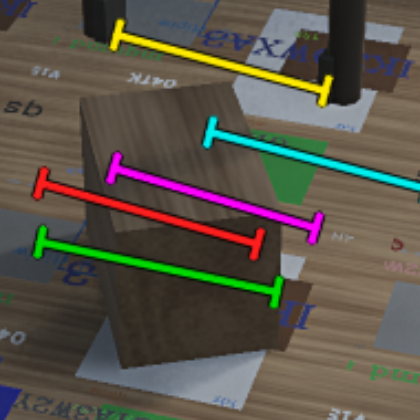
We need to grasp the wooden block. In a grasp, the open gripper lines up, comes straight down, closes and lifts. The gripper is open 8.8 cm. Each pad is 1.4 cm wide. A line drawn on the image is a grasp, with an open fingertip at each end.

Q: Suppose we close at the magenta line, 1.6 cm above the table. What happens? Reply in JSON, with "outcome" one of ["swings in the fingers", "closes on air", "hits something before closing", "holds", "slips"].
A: {"outcome": "slips"}
